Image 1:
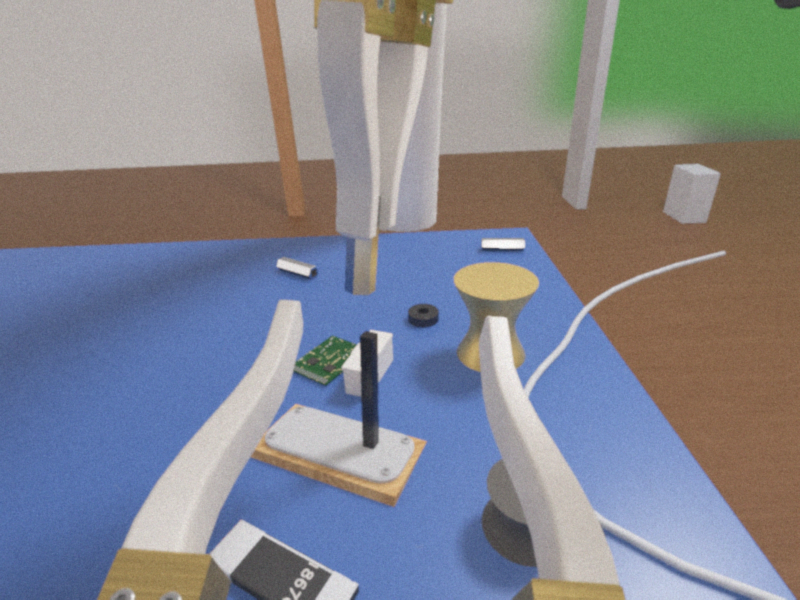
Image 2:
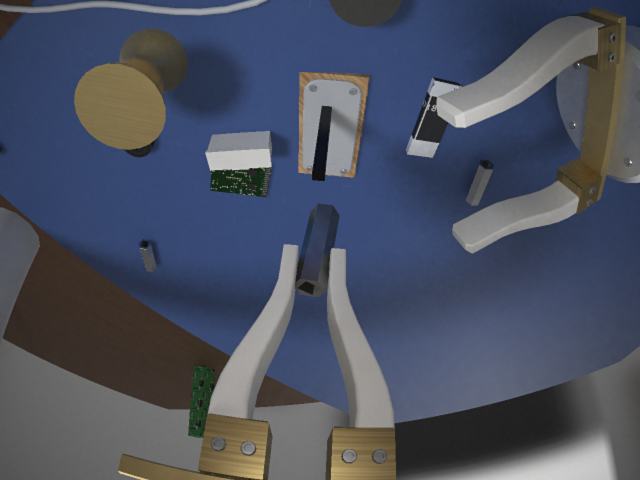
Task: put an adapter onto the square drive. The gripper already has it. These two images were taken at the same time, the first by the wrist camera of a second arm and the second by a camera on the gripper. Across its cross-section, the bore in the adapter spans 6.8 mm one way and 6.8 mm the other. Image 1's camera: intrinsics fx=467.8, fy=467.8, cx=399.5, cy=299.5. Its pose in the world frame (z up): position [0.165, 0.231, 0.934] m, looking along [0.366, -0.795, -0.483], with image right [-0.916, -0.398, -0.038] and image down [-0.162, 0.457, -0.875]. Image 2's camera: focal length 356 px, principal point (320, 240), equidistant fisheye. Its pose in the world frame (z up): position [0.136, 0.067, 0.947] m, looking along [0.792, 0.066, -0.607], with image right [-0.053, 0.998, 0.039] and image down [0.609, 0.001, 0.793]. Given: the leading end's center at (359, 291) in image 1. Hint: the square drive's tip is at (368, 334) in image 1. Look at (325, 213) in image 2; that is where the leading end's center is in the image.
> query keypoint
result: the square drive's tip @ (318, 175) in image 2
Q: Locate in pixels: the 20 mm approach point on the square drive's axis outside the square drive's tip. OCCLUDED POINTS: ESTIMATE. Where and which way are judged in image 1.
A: (367, 293)
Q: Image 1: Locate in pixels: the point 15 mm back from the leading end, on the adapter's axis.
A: (361, 256)
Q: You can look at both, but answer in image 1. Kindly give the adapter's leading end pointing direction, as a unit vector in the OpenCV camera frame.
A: [-0.07, 0.94, 0.33]
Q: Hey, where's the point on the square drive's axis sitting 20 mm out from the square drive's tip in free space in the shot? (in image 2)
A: (314, 206)
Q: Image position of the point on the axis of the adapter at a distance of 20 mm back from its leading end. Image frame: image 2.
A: (317, 247)
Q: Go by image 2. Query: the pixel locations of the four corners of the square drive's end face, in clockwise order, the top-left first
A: (312, 170), (325, 171), (324, 181), (311, 180)
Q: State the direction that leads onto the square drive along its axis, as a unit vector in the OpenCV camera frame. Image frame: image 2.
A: [0.08, -0.79, 0.61]
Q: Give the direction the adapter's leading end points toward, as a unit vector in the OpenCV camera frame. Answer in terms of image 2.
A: [0.16, -0.76, 0.63]
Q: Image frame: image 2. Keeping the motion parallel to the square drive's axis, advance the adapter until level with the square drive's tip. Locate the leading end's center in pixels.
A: (328, 178)
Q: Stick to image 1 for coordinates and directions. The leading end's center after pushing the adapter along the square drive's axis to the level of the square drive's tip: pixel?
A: (361, 338)
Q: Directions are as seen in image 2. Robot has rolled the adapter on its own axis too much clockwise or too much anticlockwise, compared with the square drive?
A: clockwise
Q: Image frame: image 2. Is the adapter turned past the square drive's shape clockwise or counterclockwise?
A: clockwise
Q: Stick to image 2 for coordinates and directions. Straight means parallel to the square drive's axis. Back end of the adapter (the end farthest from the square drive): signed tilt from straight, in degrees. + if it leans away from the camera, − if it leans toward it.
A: -2°
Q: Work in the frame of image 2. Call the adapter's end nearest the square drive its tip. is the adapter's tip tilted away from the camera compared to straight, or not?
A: yes
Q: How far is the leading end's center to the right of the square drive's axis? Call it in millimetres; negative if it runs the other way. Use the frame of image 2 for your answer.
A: 4.8
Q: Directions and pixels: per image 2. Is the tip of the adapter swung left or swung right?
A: It's swung right.
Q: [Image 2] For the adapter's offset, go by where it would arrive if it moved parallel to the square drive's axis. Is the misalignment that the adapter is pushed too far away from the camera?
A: Yes
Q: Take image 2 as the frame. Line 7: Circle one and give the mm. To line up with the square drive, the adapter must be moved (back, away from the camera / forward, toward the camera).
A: Forward, toward the camera, 1.1 mm
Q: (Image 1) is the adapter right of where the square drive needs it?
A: no
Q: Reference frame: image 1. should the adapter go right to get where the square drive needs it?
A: yes
